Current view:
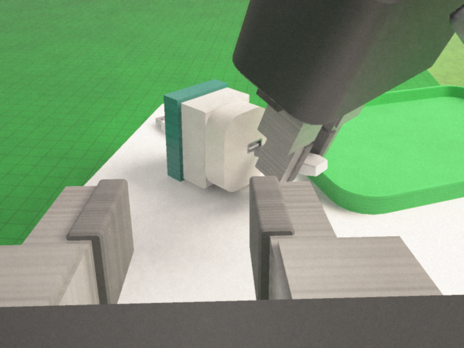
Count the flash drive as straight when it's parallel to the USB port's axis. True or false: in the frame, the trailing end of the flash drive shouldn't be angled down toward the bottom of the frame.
False

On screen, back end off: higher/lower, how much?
Higher, 4°

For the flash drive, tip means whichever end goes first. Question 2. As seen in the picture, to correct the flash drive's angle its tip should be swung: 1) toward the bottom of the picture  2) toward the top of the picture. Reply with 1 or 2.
2

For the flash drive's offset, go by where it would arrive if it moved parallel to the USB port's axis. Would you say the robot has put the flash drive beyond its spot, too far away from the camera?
Yes

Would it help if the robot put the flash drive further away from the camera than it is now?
No

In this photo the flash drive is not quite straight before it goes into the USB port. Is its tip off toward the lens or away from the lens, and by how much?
Away from the lens, 3°

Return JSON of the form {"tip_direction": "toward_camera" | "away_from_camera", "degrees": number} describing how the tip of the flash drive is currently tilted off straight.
{"tip_direction": "away_from_camera", "degrees": 3}

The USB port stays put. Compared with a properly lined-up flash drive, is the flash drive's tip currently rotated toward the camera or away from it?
The tip is rotated 3° away from the camera.
